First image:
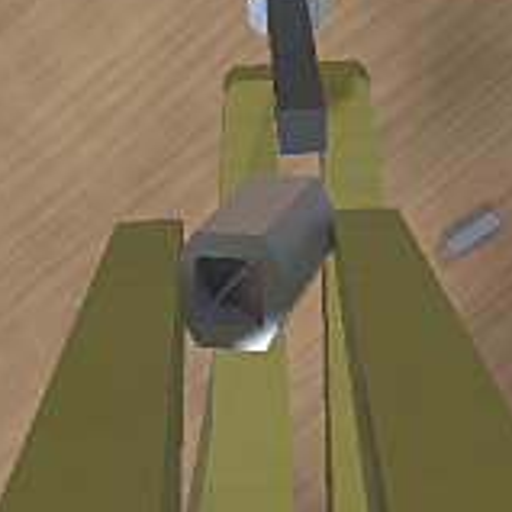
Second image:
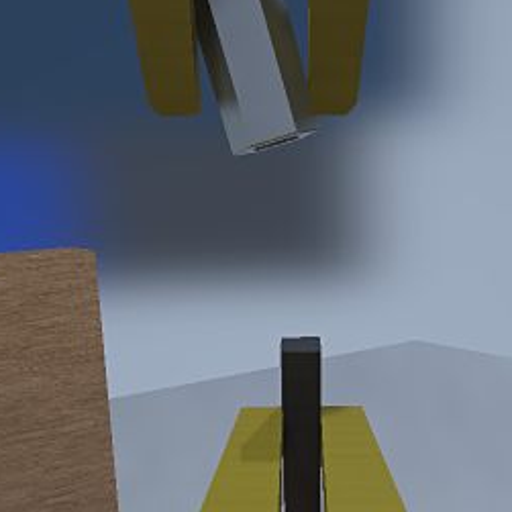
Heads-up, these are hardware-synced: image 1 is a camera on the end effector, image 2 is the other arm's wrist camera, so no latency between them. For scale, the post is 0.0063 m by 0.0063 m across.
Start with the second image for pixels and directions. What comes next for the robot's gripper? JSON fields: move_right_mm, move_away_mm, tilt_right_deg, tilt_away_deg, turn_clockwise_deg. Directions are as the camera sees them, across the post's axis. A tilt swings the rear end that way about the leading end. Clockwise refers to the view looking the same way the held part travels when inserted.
{"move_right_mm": 3.2, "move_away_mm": -2.9, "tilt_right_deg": 16, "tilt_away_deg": -13, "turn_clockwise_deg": 0}
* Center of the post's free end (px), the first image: [302, 131]
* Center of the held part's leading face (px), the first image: [287, 225]
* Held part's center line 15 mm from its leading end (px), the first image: [251, 266]
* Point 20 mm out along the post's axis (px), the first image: [311, 202]
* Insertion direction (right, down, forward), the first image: [-0.05, -0.50, 0.87]
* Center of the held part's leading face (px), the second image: [276, 143]
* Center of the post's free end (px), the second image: [300, 344]
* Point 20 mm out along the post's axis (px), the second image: [299, 219]
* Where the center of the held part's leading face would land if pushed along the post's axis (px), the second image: [281, 337]
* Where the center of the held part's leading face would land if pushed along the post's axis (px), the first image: [276, 112]
